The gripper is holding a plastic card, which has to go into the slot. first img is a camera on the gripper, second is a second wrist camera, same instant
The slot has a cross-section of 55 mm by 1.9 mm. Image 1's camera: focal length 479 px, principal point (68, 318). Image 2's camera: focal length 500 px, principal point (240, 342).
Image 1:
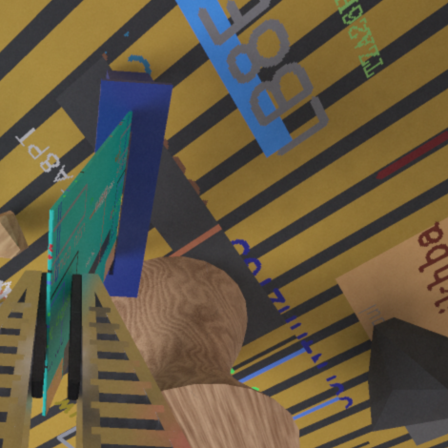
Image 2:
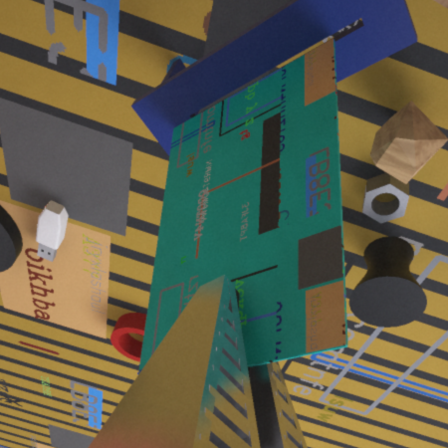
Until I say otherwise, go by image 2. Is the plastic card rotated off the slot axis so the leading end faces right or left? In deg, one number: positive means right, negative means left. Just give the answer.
-12
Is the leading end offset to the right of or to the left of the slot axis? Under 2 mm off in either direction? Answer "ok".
Left
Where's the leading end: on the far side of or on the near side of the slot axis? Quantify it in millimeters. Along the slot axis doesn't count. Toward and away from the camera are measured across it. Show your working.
Image 2: leading end at (246, 88), slot at (267, 75)
Image 1: leading end at (121, 191), slot at (119, 209)
Let g be the gap along the axis, d the offset away from image 2's camera, and s the offset to the right in image 2
s ≈ -4.4 mm
In image 2 it looks 5.2 mm out along the axis: 0.44 g + 0.9 d + 0.03 s = 5.2
In image 1 it looks -6.3 mm out along the axis: 0.4 g - 0.85 d + 0.35 s = -6.3
Solving: g = 0.3 mm, d = 5.8 mm
Final answer: Far side, 5.8 mm
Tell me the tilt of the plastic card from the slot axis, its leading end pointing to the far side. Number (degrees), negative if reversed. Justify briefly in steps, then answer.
Leading end at (246, 88)
50 mm back along its center line: (237, 232)
If it were straight, that would be at (204, 196)
The difference has a component of 25.9 px to the far side
At about 3.31 px/mm, that's 25.9 / 3.31 = 7.8 mm
Its rear end leans asin(7.8 / 50) = 9° that way, so its leading end points to the near side
Final answer: -9
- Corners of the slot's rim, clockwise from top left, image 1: (126, 132), (131, 133), (113, 274), (108, 273)
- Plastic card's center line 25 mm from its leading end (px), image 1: (106, 218)
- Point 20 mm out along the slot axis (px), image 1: (123, 234)
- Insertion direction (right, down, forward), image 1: [0.02, -0.58, 0.81]
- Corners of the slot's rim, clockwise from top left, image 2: (190, 115), (359, 18), (362, 26), (194, 120)
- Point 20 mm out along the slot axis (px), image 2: (255, 112)
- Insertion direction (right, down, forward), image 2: [0.19, -0.79, 0.59]
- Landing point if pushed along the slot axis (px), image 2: (246, 88)
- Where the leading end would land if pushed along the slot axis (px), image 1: (121, 190)
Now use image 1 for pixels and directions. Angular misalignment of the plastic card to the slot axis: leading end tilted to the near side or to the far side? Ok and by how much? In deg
Far side, 4°
